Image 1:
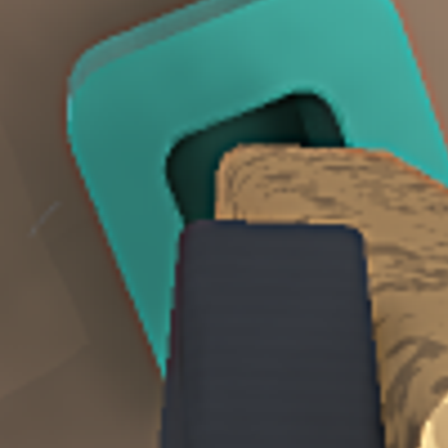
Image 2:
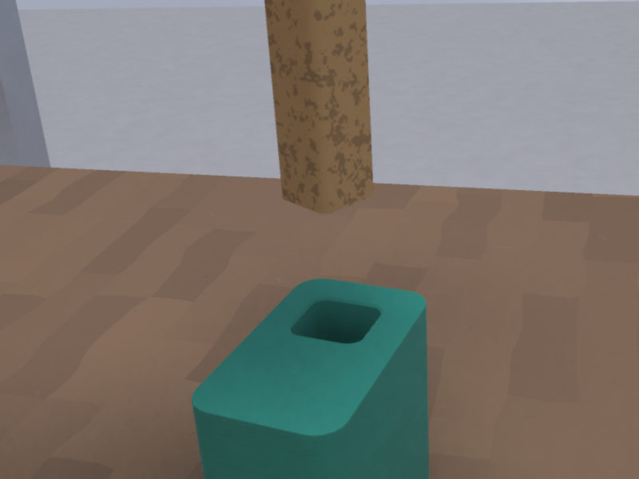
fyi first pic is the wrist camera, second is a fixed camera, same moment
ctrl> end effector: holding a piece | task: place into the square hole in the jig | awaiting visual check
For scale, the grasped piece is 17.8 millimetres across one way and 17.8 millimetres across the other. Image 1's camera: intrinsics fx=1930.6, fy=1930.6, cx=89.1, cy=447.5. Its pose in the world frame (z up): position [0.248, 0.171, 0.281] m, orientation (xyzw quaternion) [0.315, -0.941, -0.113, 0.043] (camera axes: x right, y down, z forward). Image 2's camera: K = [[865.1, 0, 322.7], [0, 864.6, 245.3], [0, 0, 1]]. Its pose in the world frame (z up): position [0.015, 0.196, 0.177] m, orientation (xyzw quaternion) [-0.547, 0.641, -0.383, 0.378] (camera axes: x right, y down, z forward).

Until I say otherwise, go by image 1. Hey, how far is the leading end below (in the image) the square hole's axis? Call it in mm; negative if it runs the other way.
-0.1
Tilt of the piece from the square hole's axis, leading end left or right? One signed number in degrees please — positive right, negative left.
-1
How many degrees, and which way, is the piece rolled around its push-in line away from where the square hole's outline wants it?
24° clockwise.
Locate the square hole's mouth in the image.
(270, 199)
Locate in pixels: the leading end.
(307, 241)
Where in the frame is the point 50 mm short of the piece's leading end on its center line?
(399, 344)
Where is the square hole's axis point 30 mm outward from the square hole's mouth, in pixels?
(301, 234)
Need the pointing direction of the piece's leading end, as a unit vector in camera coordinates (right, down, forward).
[-0.02, -0.25, 0.97]
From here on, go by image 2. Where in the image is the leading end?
(327, 195)
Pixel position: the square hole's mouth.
(336, 319)
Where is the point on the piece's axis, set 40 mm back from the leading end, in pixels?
(317, 34)
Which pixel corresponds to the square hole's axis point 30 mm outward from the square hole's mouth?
(329, 215)
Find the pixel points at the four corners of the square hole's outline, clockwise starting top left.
(317, 296), (385, 307), (356, 344), (285, 331)
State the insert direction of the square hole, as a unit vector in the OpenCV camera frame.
[0.06, 0.90, 0.42]
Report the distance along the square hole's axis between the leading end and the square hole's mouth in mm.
35.6 mm
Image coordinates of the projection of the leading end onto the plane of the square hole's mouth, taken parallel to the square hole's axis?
(336, 319)
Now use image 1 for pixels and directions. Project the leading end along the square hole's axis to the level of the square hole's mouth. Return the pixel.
(270, 198)
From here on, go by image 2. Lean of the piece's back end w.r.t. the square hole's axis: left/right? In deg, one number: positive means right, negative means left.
0
